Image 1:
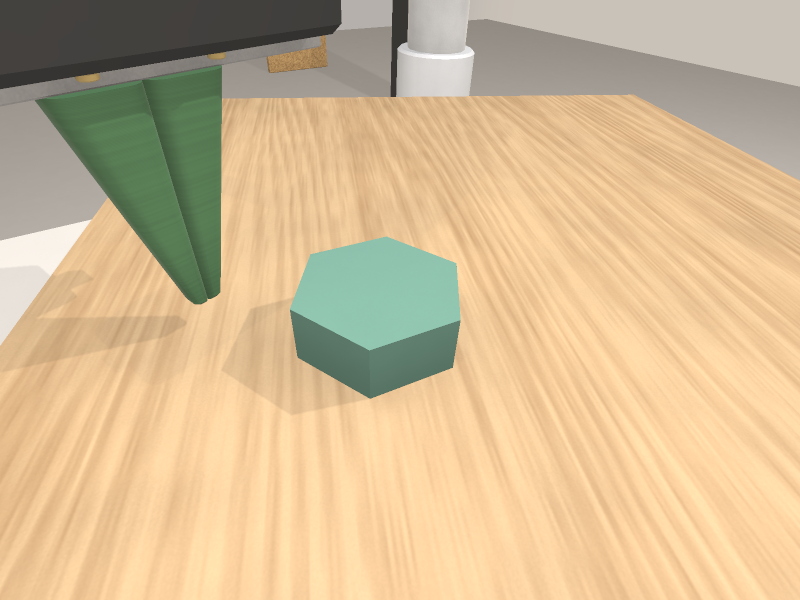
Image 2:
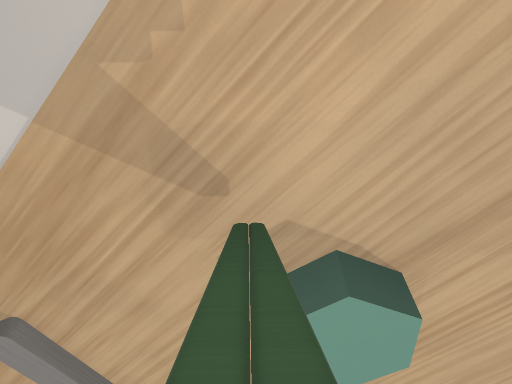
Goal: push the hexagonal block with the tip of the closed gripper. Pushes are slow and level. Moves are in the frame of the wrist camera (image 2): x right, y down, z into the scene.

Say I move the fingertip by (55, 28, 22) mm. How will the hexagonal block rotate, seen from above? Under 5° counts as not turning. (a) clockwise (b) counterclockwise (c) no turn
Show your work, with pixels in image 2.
The push goes from (248, 230) to (386, 293).
In image 2, it goes mostly right.
The center of mass is at (338, 324).
The push's line passes above the center of mass.
Pushing right, above the center of mass, turns it clockwise.
Answer: a

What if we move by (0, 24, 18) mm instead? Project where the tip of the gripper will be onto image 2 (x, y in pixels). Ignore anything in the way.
(249, 287)

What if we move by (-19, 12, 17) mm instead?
(201, 257)
